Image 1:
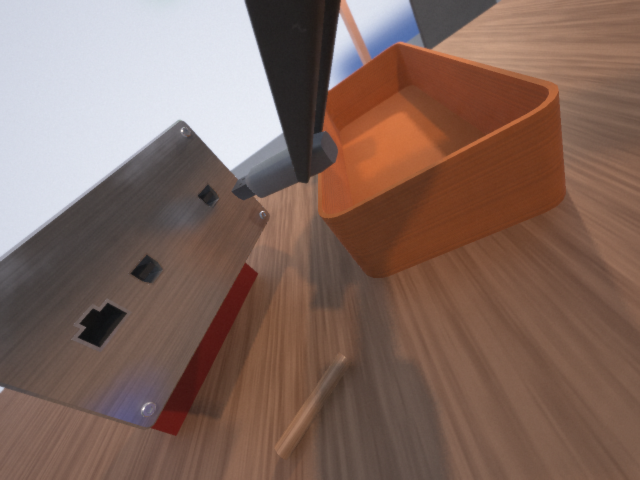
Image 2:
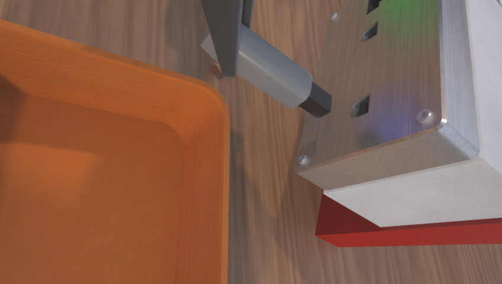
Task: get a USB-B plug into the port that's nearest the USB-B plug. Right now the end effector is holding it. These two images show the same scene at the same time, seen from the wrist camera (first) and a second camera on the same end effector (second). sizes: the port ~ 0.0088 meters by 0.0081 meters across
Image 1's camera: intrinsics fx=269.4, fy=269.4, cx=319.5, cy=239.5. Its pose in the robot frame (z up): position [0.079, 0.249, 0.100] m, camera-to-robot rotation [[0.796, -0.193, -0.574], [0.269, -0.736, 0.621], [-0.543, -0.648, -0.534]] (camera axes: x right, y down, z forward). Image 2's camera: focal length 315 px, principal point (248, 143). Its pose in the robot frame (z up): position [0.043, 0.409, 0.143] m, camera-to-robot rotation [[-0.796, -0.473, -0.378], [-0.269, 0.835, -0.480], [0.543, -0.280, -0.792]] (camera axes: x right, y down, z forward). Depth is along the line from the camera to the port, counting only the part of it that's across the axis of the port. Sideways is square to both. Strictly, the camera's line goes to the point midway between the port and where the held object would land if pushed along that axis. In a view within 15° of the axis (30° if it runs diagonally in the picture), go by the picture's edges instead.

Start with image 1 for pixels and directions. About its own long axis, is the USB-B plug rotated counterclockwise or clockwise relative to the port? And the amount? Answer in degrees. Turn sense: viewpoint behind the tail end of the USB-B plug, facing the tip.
6° counterclockwise

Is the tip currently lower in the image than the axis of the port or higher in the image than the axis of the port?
Lower

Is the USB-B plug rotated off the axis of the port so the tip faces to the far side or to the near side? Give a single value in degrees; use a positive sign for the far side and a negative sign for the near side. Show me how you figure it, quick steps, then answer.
Tip at (240, 191)
50 mm back along its center line: (327, 148)
If it were straight, that would be at (326, 150)
The difference has a component of 1.8 px to the far side
At about 1.29 px/mm, that's 1.8 / 1.29 = 1.4 mm
Its tail end leans asin(1.4 / 50) = 2° that way, so its tip points to the near side
Answer: -2

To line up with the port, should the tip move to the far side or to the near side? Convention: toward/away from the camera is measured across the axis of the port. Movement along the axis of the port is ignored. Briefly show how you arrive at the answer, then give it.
Image 1: tip at (240, 191), port at (209, 196)
Image 2: tip at (324, 108), port at (360, 107)
Let g be the gap along the axis, d the offset away from image 1's camera, and s the offset downward in image 1
s ≈ 4.0 mm
In image 1 it looks 12.9 mm out along the axis: 0.61 g + 0.79 d - 0.02 s = 12.9
In image 2 it looks 9.7 mm out along the axis: 0.82 g - 0.29 d + 0.49 s = 9.7
Solving: g = 12.0 mm, d = 7.2 mm
Answer: Near side
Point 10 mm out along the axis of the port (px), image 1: (222, 189)
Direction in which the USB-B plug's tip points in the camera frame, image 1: [-0.80, 0.21, 0.56]
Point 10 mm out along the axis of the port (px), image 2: (342, 93)
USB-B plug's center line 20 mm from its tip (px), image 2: (284, 80)
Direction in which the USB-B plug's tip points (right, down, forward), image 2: [0.80, 0.45, 0.39]
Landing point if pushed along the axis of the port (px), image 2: (345, 124)
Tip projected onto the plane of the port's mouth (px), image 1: (224, 198)

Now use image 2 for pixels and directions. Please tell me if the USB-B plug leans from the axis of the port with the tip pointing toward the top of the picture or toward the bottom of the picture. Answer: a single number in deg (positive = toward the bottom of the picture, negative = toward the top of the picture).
-1

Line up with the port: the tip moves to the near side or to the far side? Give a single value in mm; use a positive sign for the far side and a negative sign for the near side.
-0.1

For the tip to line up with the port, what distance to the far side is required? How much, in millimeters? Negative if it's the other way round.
-0.1
